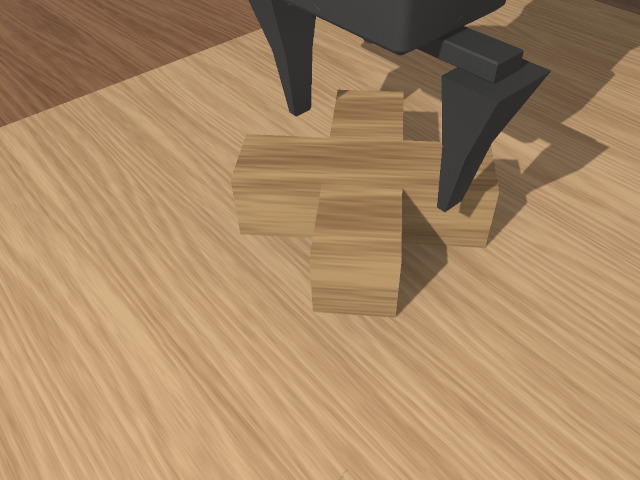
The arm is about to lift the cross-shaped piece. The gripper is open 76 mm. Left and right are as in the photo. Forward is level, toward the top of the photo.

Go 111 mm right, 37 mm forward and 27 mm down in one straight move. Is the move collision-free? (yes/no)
no
